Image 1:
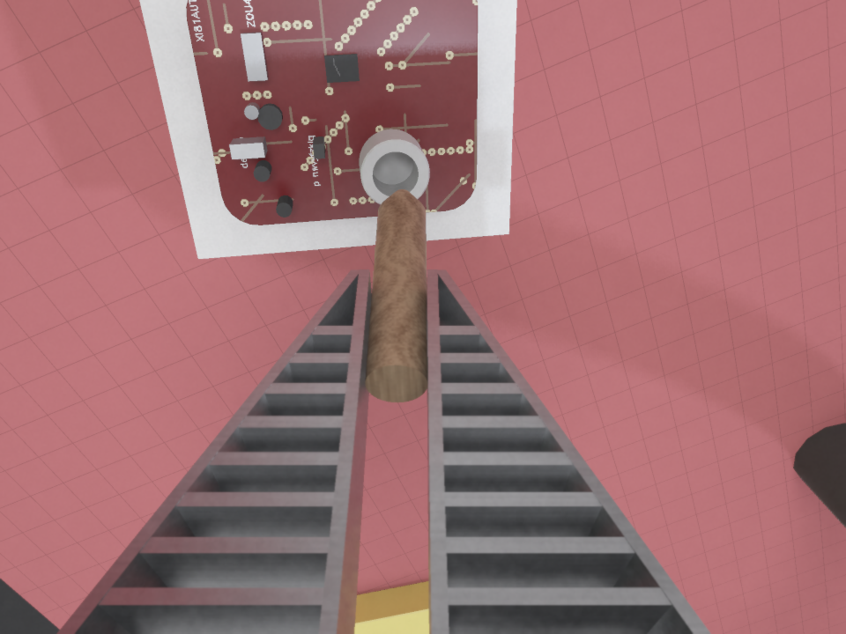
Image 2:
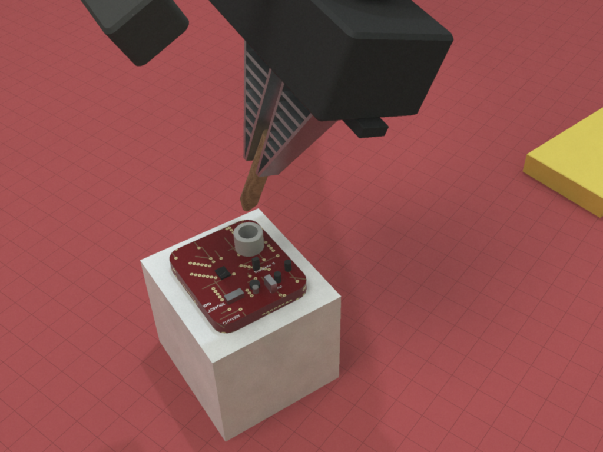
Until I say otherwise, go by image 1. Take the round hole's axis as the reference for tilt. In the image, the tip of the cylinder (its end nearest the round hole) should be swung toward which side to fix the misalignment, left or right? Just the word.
left
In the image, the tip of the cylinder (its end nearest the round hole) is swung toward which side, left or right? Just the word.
right
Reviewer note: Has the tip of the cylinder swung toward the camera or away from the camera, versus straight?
The tip has swung 16° toward the camera.
